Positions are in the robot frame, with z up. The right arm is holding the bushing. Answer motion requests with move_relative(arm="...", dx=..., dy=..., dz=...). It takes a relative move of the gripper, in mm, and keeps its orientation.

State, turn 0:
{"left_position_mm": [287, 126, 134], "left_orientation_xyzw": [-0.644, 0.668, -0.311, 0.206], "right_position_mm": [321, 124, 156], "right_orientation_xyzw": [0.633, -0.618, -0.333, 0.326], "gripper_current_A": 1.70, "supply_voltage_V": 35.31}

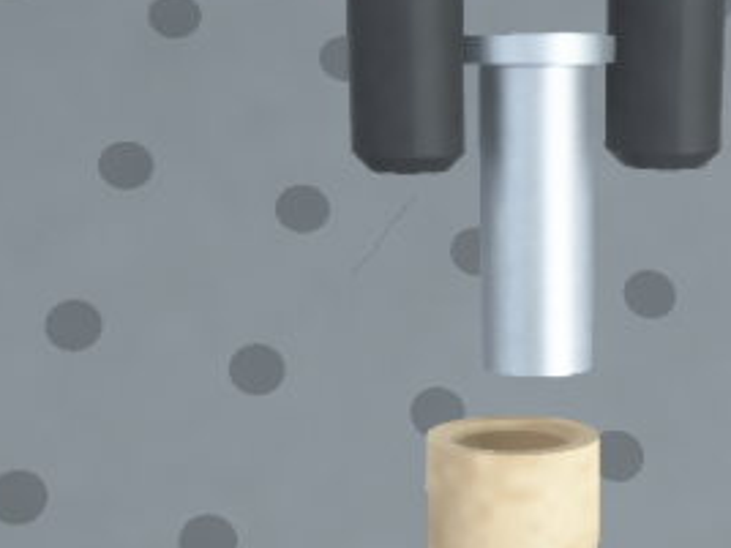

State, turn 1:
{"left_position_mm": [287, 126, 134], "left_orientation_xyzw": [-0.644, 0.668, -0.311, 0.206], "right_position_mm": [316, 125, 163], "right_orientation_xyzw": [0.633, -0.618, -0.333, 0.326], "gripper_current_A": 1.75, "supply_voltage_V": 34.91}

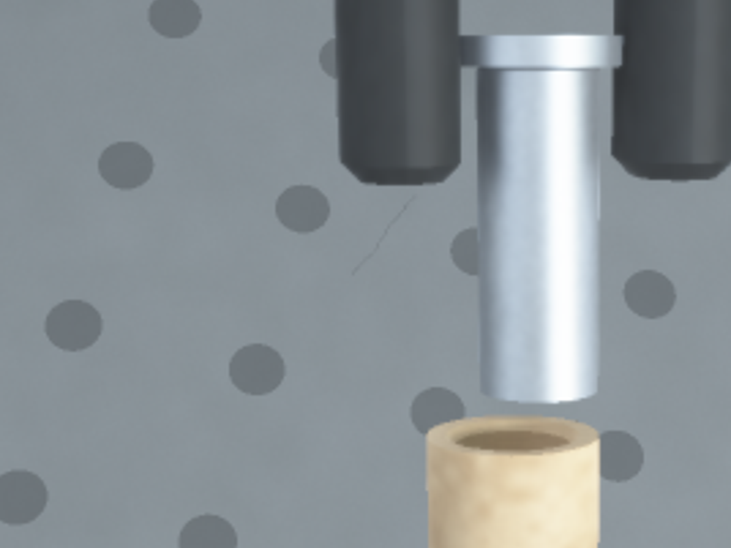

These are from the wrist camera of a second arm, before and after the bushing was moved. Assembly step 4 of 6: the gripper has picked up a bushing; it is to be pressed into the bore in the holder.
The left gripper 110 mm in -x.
move_relative(arm="left", dx=-110, dy=0, dz=0)
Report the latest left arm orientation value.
[-0.644, 0.668, -0.311, 0.206]
